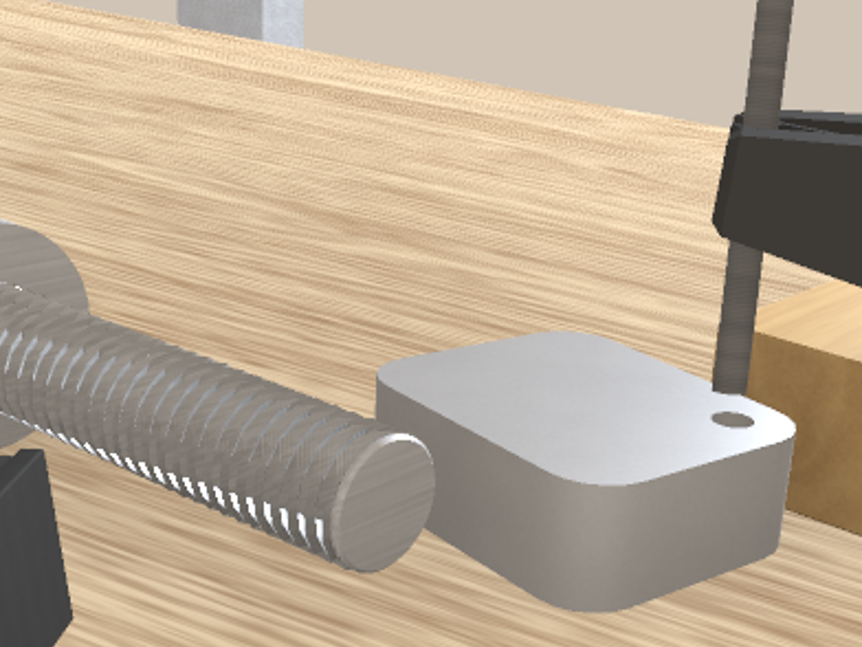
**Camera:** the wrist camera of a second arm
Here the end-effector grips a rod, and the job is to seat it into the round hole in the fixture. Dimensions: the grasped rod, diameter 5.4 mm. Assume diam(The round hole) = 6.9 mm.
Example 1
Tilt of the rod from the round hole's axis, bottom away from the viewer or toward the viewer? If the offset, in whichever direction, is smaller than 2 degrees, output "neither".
Toward

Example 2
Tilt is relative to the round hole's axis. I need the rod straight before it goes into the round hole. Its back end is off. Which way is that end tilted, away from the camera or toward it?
Away from the camera.
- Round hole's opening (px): (732,419)
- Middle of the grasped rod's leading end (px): (729,392)
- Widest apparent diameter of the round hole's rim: 44 px
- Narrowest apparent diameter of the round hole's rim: 15 px
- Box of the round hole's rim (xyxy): [711, 411, 754, 428]
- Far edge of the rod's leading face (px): (729,389)
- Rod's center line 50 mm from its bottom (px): (768,63)
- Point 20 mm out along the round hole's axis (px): (748,298)
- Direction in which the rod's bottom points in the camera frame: [-0.11, 0.98, 0.17]

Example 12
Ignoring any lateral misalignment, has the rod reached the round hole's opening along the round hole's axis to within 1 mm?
No
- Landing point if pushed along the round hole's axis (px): (725,423)
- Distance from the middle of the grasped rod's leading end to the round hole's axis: 2.4 mm
